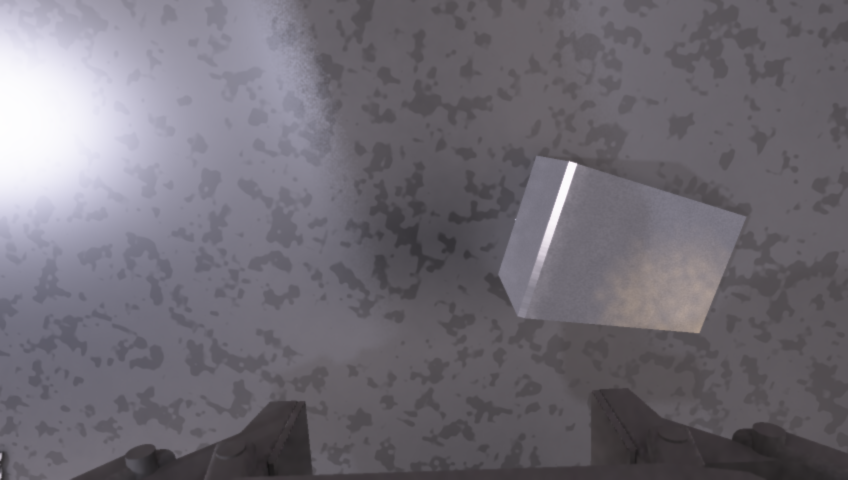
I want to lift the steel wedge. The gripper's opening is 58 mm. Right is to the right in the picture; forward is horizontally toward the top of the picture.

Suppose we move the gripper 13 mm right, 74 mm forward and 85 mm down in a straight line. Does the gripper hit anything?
Yes
